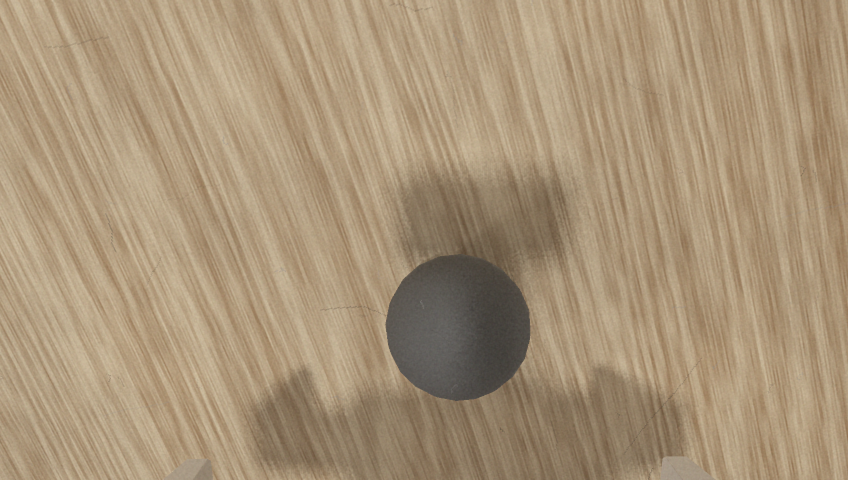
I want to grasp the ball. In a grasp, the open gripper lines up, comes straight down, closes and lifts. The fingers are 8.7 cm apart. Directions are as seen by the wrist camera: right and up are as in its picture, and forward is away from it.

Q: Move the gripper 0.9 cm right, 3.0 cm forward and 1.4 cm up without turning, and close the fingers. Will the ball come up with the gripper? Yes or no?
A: No

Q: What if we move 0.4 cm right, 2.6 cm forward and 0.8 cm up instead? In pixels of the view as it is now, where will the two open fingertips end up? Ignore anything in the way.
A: [268, 399] and [633, 397]

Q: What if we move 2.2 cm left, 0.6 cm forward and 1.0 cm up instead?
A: [117, 418] and [542, 415]
